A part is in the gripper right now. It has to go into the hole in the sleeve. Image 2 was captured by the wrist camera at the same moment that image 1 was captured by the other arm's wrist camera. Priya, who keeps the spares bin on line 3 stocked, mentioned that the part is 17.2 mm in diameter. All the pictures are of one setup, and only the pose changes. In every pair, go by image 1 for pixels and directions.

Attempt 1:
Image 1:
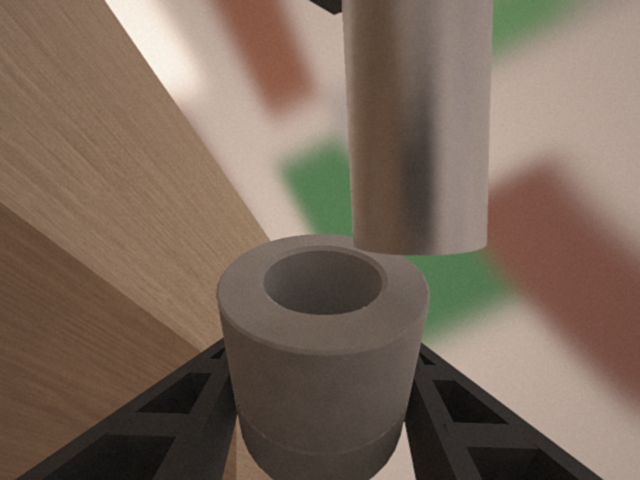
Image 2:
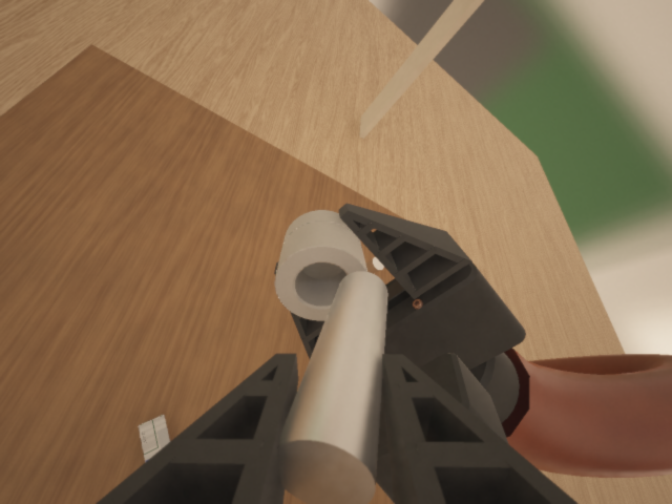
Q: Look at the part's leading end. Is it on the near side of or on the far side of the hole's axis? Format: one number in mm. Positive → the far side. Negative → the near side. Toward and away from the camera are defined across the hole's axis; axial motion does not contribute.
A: -4

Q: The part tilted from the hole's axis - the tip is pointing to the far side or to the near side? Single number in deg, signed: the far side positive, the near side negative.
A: -15

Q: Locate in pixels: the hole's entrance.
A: [322, 272]

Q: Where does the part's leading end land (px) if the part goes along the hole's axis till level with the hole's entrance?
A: [405, 296]

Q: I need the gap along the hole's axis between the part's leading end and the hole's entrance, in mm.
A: 9

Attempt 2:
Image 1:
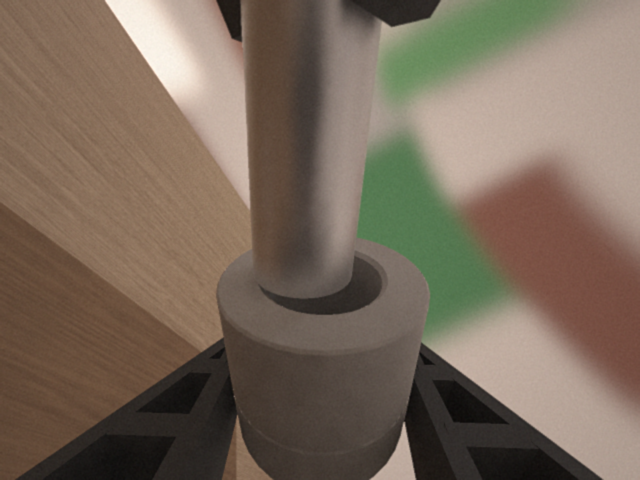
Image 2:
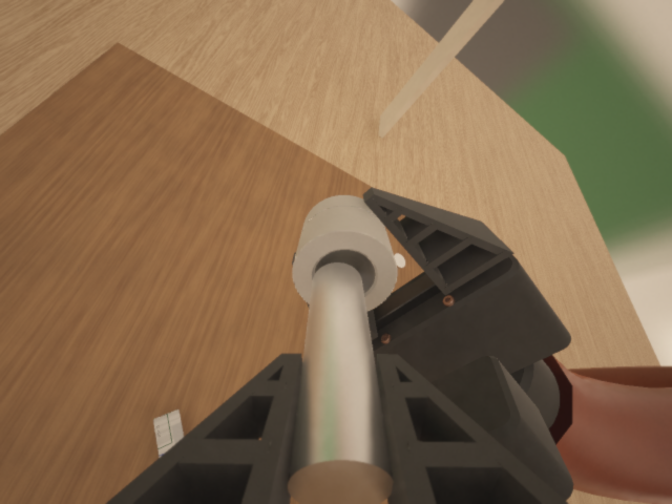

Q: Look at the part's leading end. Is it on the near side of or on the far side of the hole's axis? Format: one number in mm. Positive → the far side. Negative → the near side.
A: 0

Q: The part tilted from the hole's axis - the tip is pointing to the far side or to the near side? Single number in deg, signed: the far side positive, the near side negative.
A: -1

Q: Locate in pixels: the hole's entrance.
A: [322, 272]

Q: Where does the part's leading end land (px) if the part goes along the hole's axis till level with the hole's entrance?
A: [303, 272]

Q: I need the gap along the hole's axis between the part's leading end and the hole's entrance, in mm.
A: 1

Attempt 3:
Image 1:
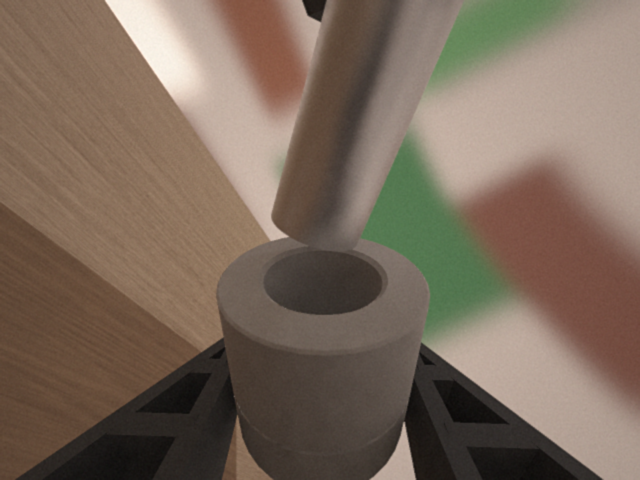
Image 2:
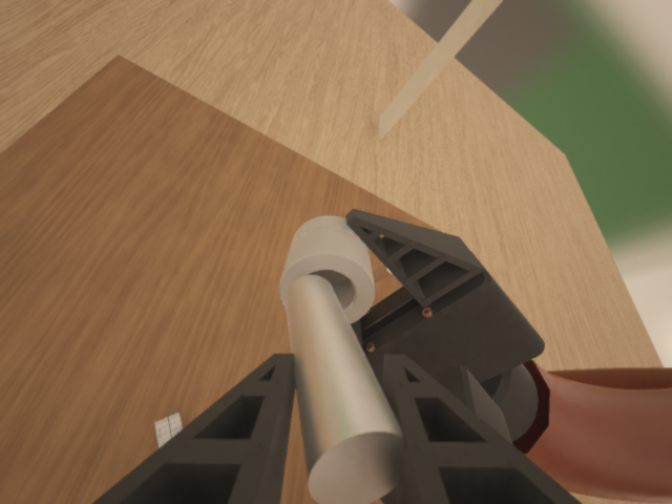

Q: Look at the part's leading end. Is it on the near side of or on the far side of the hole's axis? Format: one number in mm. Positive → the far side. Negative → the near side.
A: 7

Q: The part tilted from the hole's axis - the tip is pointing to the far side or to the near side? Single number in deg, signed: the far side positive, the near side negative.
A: 2

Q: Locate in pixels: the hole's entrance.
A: [322, 272]

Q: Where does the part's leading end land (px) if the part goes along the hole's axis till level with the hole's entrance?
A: [315, 255]

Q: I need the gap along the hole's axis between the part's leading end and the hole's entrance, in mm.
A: 6

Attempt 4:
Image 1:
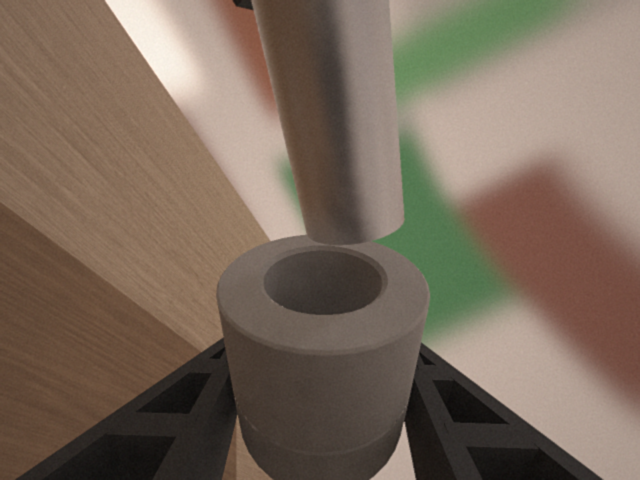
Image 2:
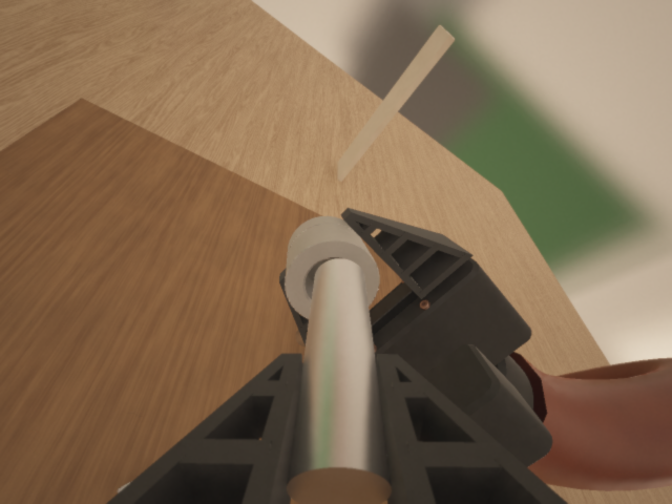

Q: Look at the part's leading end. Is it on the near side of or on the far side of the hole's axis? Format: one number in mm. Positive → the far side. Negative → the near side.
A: 4

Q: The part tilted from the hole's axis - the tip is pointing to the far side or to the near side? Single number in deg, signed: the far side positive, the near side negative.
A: 1

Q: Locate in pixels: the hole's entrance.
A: [322, 272]

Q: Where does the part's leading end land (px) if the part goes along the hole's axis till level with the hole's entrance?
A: [351, 263]

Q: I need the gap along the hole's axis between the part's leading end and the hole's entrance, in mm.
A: 8
